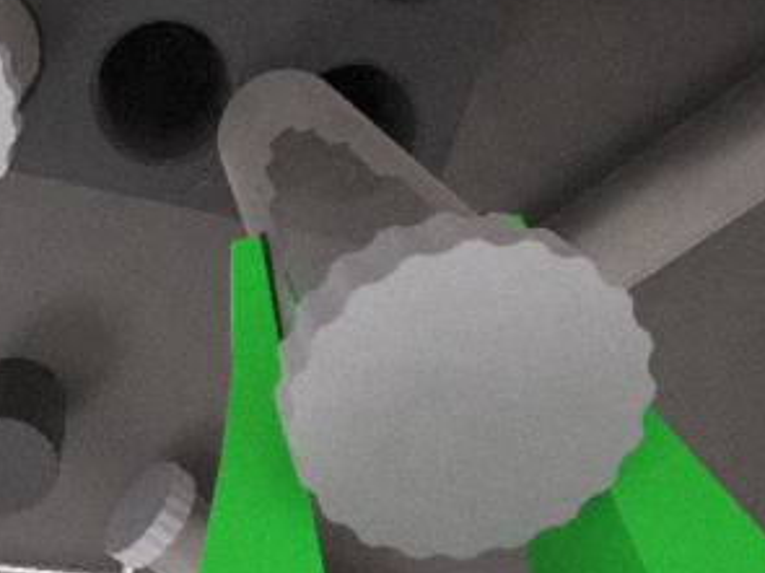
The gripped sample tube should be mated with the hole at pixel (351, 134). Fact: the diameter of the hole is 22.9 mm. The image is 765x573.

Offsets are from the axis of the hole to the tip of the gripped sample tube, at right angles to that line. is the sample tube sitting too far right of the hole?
no
